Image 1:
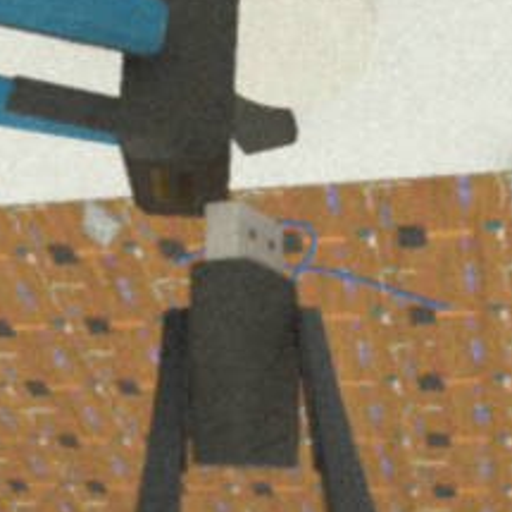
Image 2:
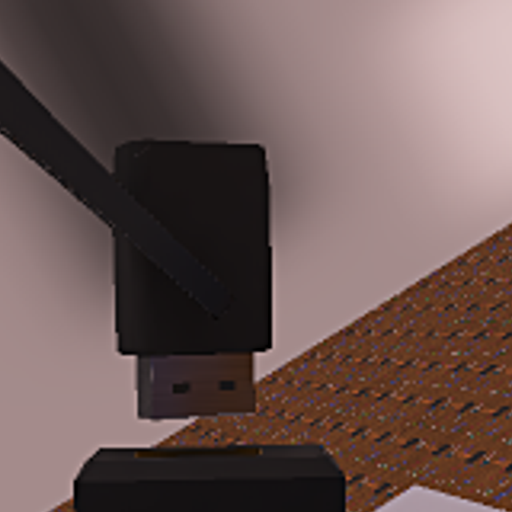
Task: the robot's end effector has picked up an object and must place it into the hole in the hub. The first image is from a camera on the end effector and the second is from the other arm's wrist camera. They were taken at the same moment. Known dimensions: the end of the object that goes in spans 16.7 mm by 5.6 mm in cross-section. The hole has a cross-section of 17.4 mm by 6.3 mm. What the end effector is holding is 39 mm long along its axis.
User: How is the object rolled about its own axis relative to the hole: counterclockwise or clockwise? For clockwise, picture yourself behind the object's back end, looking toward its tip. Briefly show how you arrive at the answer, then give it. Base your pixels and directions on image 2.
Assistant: Across its tip, its midline runs from (144, 419) to (247, 413)
Matched to the hole, that would run from (140, 418) to (253, 415)
So it's rolled about 26° counterclockwise
=> Counterclockwise
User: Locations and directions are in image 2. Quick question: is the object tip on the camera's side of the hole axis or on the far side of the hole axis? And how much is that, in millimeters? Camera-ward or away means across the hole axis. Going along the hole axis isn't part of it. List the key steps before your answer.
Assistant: Image 2: tip at (196, 416), hole at (198, 452)
Image 1: tip at (245, 214), hole at (174, 188)
Let g be the gap along the axis, d the offset away from image 2's camera, and s the offset to the right in image 2
s ≈ -0.1 mm
In image 2 it looks 5.3 mm out along the axis: 0.99 g + 0.15 d = 5.3
In image 1 it looks 11.3 mm across the axis (right is positive): 1.0 d + 0.07 s = 11.3
Solving: g = 3.6 mm, d = 11.3 mm
=> Far side, 11.3 mm
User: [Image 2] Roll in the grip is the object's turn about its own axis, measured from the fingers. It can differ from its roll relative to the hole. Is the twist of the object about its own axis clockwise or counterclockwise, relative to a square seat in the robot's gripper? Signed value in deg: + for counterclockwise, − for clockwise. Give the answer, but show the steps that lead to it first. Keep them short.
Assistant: Across its tip, its midline runs from (144, 419) to (247, 413)
Square in the fingers, that would run from (140, 418) to (253, 415)
So it's rolled about 26° counterclockwise
=> 26
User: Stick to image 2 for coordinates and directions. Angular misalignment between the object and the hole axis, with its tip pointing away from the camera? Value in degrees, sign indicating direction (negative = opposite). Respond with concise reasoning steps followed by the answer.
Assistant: If it were straight, the object would be seen about 83° from end-on
It's seen about 86° from end-on
Its back end leans 86 - 83 = 3° away from the camera, so its tip points towards the camera
=> -3
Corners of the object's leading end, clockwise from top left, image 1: (205, 202), (239, 198), (281, 224), (250, 228)
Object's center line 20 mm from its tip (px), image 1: (246, 341)
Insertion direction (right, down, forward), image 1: [0.06, -0.97, 0.23]
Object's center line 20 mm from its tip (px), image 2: (193, 279)
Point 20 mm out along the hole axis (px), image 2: (195, 307)
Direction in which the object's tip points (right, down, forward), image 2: [0.03, 0.99, 0.14]
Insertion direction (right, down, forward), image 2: [0.02, 0.98, 0.20]
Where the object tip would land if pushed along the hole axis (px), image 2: (197, 441)
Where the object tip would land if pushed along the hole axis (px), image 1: (246, 191)
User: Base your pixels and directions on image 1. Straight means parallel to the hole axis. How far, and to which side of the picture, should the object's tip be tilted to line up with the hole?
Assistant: 3° to the right
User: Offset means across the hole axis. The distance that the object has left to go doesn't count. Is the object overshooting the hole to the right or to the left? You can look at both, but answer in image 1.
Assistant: right
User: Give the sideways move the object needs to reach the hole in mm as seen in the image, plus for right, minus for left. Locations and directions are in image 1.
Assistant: -11.4 mm
